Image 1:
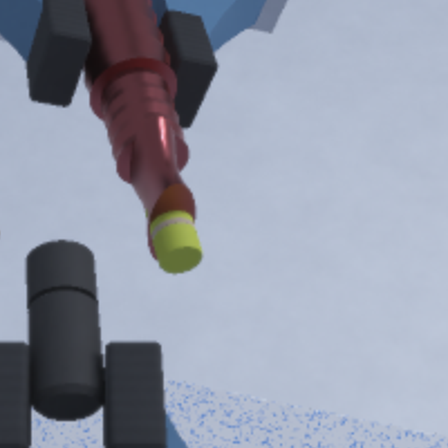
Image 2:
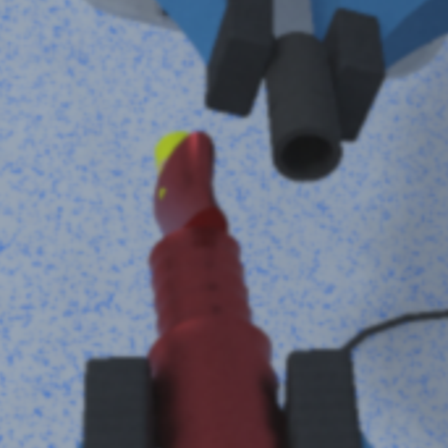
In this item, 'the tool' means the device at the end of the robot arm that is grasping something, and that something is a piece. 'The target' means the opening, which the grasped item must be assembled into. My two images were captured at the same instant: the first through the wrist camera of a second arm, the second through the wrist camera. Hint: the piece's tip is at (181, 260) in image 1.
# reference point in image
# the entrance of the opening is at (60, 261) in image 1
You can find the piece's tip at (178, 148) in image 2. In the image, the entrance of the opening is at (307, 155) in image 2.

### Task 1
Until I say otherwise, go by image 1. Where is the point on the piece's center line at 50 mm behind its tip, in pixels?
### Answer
(118, 40)
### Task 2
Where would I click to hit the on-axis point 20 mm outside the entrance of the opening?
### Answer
(53, 157)
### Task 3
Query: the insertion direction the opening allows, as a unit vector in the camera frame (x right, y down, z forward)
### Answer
[0.05, 0.85, -0.52]
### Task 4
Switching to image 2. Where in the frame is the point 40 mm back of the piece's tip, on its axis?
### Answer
(213, 381)
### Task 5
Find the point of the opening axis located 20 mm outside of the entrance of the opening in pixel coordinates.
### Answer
(320, 254)
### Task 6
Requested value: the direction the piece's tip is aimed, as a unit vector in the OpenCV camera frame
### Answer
[-0.12, -0.78, 0.61]
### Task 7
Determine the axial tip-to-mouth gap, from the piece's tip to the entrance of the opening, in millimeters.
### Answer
0.9 mm
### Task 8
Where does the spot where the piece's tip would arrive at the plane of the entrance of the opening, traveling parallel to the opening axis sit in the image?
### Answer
(178, 144)
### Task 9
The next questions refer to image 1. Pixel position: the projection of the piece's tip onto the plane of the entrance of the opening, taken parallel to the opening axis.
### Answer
(182, 265)
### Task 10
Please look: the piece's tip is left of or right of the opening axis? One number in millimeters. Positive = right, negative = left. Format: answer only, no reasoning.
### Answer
17.8
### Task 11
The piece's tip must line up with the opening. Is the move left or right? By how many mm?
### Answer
left, 17.8 mm
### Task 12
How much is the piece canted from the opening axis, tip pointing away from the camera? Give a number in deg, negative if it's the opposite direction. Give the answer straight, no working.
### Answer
-1
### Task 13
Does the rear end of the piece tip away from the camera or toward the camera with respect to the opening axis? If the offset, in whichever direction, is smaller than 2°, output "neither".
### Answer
neither
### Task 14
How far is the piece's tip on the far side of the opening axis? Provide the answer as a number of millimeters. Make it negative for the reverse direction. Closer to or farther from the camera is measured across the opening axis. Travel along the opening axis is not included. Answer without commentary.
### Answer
4.4
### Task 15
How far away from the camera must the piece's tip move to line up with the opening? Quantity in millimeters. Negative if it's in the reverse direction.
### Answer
-4.4
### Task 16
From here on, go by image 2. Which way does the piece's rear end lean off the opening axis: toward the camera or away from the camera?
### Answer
away
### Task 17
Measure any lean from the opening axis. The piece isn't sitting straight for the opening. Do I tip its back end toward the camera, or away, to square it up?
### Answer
Toward
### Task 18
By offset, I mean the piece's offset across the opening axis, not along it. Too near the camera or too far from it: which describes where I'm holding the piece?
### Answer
Too near the camera.
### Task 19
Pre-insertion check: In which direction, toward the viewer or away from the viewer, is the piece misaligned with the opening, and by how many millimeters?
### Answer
Toward the viewer, 3.7 mm
